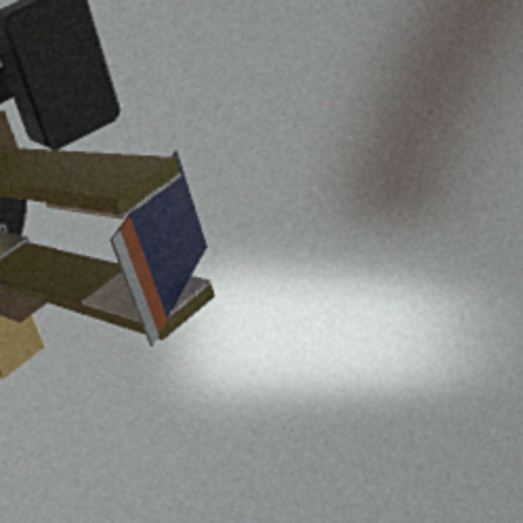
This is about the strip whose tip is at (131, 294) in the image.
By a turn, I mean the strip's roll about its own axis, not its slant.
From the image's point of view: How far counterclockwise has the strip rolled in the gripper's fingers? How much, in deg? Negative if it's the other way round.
2

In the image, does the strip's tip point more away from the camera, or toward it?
Toward

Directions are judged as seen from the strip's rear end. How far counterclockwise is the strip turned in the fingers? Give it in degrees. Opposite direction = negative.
-2
